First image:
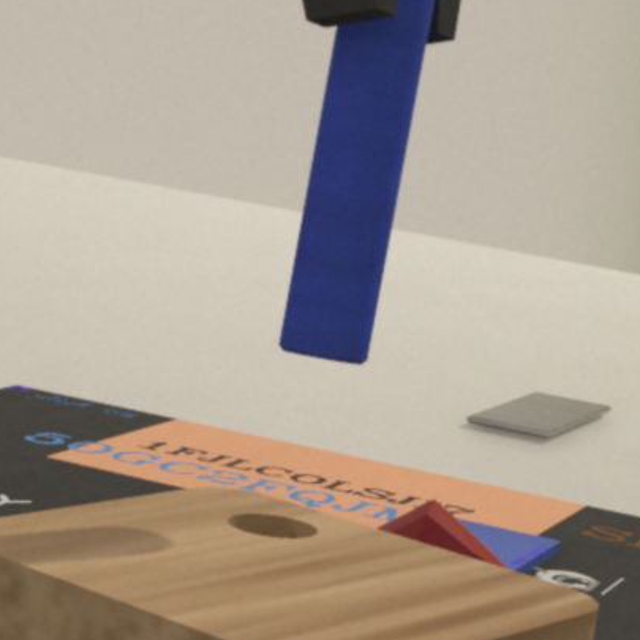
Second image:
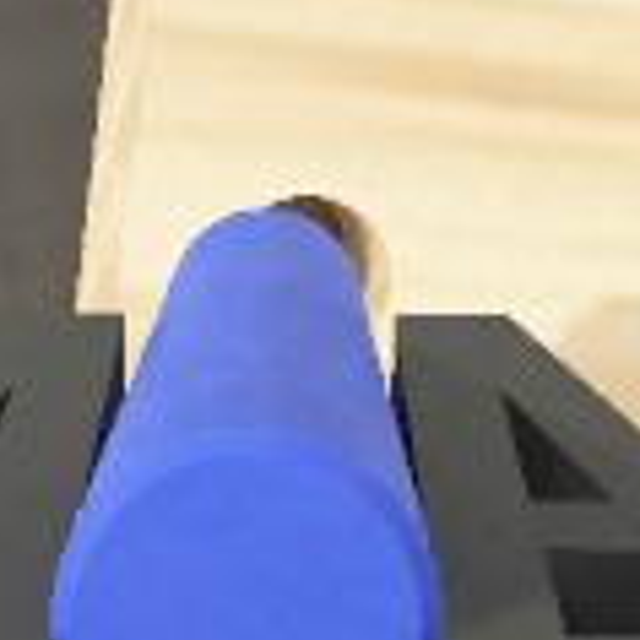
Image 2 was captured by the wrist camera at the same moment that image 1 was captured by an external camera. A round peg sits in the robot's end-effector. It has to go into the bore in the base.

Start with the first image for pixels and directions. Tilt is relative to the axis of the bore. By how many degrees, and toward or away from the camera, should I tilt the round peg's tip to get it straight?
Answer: 7 degrees, away from the camera.
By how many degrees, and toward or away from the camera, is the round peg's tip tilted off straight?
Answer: 7 degrees, toward the camera.
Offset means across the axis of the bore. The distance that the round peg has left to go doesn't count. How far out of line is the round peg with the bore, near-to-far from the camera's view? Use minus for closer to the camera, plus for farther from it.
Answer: +4.0 mm
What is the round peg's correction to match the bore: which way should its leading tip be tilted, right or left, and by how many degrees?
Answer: Right, 3 degrees
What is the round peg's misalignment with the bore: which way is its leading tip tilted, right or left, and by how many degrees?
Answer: Left, 3 degrees
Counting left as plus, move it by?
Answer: 3.1 mm
